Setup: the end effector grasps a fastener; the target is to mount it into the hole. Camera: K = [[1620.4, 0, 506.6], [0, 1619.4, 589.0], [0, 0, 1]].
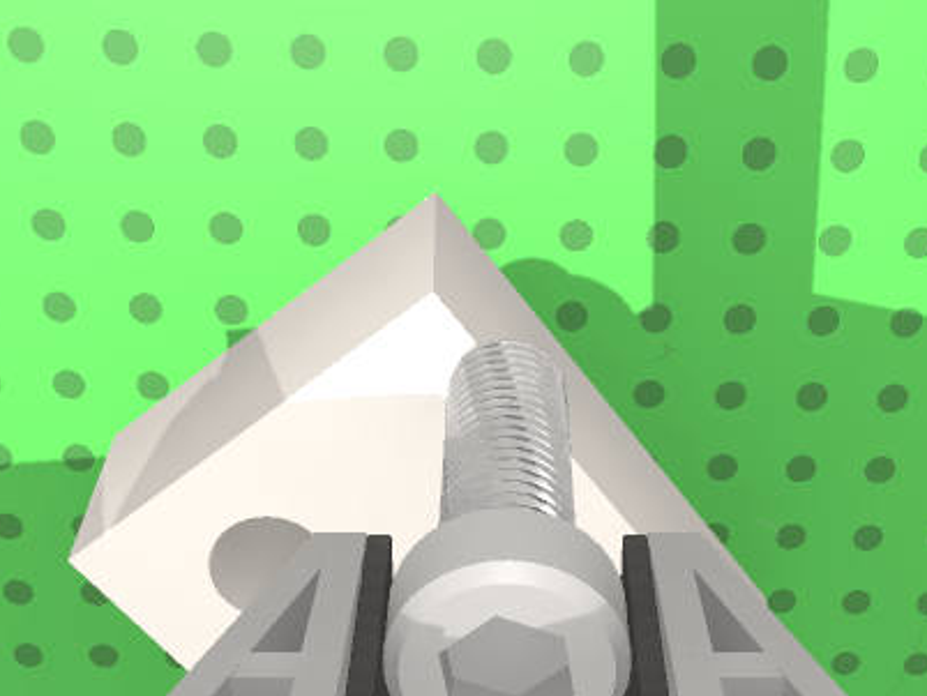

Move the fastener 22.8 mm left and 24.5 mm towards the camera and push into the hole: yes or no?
No. That move goes the wrong way. Move the fastener 22.8 mm left and 24.5 mm away from the camera. Then push it straight in.

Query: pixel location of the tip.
(507, 391)

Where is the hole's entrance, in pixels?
(269, 568)

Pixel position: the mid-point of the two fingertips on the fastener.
(507, 590)

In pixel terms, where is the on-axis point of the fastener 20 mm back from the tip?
(507, 492)

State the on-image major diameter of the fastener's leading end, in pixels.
117

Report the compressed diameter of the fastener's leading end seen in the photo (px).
105

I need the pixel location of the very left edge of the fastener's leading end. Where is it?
(448, 385)

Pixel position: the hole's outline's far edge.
(268, 618)

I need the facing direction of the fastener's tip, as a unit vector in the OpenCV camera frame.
[0.00, -0.55, 0.84]

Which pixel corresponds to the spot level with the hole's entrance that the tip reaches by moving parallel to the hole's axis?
(506, 380)

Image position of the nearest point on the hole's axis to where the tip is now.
(267, 581)

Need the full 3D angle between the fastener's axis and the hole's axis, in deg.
2
